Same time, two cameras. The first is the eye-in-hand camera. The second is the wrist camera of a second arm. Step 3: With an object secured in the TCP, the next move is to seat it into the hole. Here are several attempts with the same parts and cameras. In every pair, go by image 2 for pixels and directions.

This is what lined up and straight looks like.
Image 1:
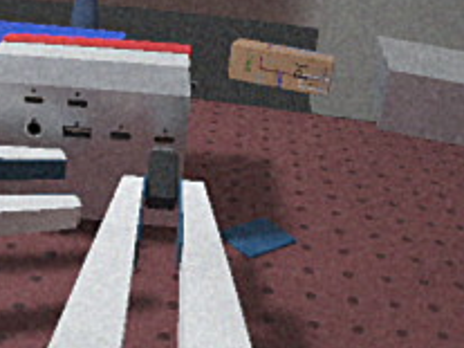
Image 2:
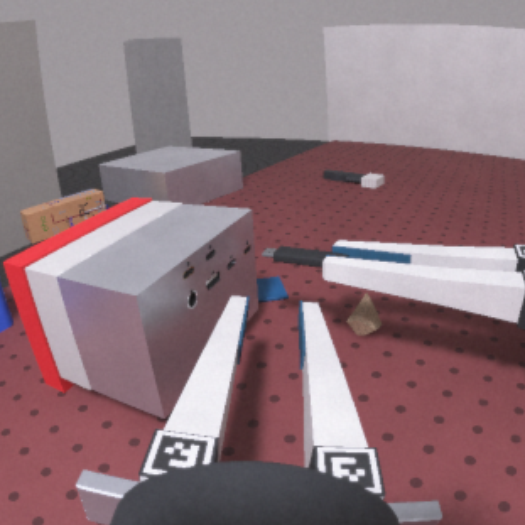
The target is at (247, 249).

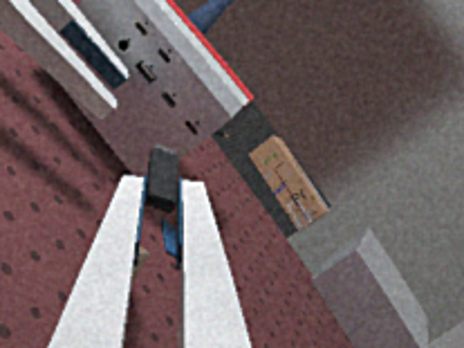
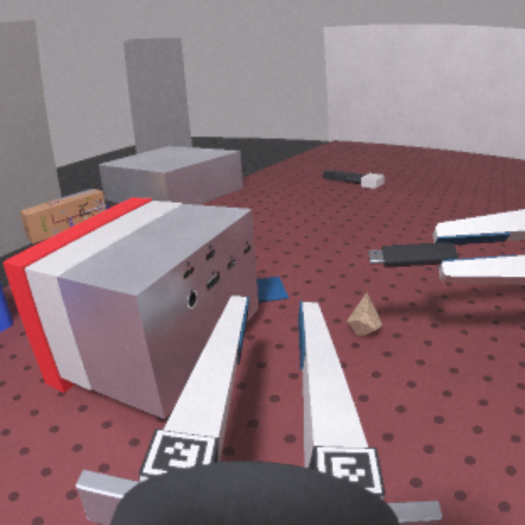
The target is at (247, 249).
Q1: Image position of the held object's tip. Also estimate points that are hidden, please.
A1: (369, 257)
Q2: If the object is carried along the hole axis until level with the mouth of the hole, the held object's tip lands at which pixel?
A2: (246, 242)
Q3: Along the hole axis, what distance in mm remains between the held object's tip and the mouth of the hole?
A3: 66.0 mm

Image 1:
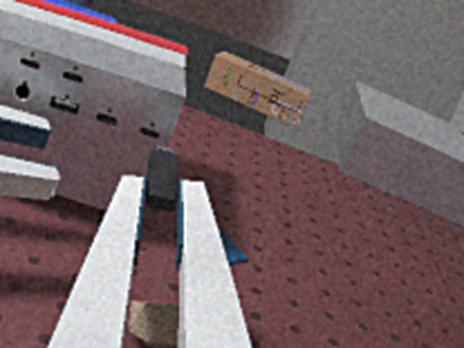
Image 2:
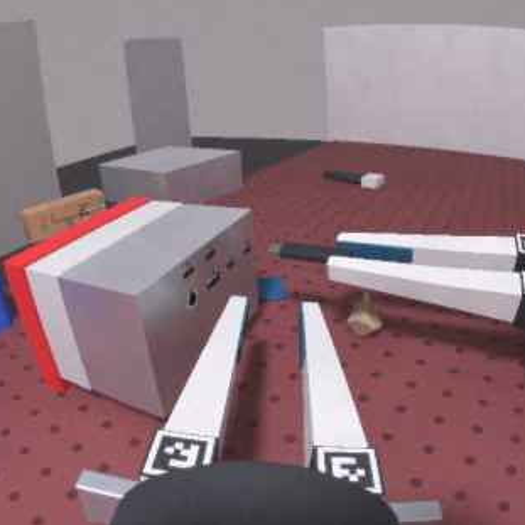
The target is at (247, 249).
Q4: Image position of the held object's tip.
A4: (270, 248)
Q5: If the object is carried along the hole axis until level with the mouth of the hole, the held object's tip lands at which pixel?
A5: (252, 246)
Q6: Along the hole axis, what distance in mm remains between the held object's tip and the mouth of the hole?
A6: 10.8 mm

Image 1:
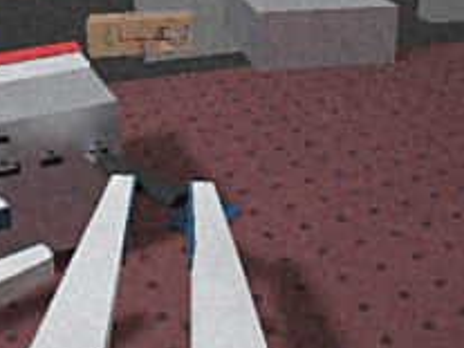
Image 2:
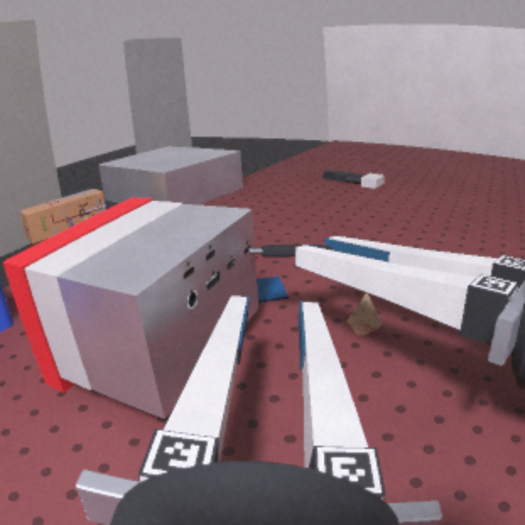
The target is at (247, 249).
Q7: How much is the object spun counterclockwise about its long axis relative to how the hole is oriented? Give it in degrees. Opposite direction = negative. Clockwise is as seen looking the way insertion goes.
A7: -18
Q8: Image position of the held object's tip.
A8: (248, 251)
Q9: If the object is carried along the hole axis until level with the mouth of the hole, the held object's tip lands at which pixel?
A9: (244, 250)
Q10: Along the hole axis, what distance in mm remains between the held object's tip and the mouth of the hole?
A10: 2.4 mm

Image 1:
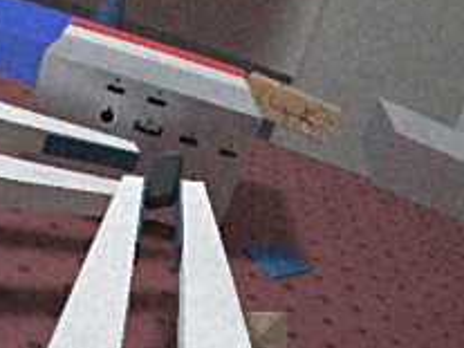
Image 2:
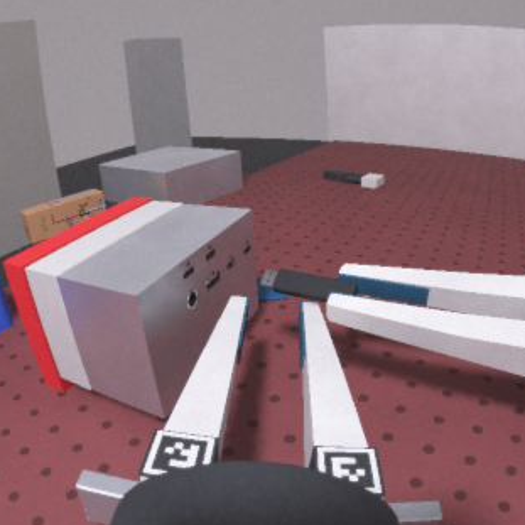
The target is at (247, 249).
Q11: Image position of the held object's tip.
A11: (263, 277)
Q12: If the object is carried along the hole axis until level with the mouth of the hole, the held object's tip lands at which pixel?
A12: (224, 271)
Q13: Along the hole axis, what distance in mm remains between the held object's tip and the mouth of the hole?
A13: 21.2 mm

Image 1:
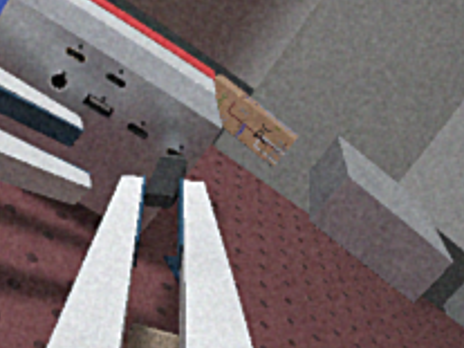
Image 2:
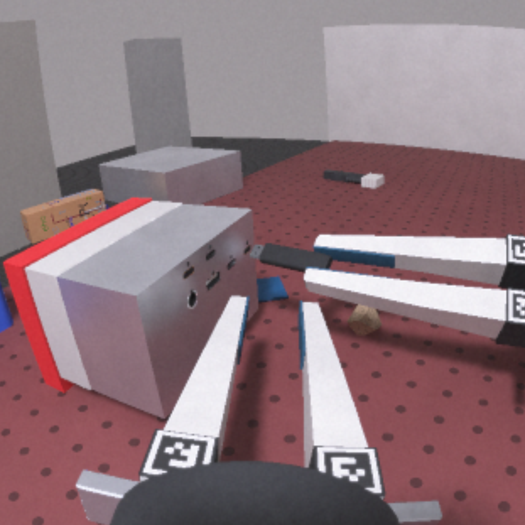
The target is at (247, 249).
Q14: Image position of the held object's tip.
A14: (252, 250)
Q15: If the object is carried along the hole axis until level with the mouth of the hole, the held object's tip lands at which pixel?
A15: (247, 249)
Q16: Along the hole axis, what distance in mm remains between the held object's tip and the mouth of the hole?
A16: 3.4 mm
